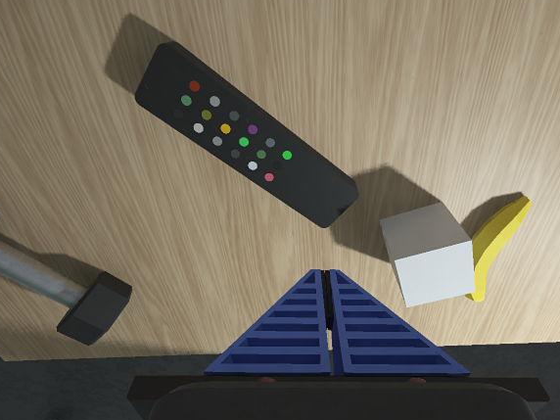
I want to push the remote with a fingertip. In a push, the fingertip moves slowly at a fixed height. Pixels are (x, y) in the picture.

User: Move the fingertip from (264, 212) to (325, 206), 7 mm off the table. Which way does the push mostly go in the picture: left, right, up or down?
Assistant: right

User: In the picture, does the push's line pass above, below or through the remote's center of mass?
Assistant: Below it

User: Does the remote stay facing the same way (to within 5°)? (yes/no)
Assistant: no
